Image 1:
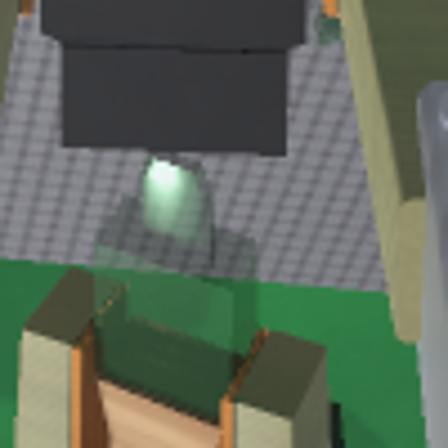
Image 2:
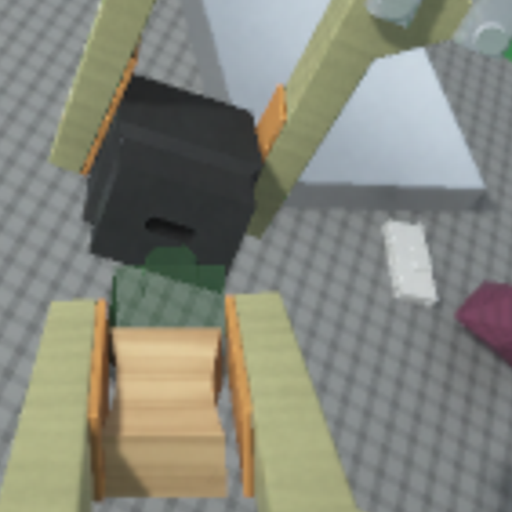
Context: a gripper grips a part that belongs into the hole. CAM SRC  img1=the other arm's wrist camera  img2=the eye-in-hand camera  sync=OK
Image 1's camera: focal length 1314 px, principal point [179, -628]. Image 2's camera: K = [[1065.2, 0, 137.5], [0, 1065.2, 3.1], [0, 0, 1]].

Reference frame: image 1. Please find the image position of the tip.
[176, 160]
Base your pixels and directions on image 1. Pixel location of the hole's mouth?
[177, 102]
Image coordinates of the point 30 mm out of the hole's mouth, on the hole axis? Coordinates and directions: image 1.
[174, 409]
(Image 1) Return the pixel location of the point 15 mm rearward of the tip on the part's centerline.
[175, 304]
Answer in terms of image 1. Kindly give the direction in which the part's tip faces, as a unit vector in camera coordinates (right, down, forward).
[0.01, -0.99, -0.12]
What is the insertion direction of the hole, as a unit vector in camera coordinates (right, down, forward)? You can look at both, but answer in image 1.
[0.01, -1.00, -0.04]
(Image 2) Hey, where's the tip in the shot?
[171, 250]
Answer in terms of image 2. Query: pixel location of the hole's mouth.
[171, 230]
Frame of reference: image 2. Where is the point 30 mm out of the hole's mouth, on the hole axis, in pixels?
[172, 359]
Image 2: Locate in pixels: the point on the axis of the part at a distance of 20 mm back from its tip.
[167, 346]
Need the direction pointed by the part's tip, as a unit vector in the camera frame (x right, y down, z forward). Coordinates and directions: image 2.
[0.05, -0.36, 0.93]
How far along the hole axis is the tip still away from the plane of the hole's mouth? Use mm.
5.6 mm
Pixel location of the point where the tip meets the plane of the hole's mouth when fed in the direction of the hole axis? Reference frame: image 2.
[171, 230]
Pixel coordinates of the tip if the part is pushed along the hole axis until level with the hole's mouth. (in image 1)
[176, 102]
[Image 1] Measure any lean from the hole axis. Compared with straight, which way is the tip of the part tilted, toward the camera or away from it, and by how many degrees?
Toward the camera, 5°
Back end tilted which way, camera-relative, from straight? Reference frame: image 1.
Away from the camera.
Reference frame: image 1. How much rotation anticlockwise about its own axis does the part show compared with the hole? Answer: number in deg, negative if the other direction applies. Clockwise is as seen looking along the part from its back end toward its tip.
21
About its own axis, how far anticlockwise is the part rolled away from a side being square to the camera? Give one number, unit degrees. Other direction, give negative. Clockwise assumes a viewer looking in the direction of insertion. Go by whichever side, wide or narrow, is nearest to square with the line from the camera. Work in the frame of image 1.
24
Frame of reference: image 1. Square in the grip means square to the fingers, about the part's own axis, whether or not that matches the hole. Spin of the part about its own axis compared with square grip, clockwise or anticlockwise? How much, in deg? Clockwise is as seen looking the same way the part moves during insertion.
0 deg
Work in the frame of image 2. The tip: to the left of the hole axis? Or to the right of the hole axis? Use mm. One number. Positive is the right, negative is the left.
0.0
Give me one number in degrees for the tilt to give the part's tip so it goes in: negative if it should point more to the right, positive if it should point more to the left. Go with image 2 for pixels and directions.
+2°
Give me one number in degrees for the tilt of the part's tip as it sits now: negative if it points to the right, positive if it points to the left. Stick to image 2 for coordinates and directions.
-2°
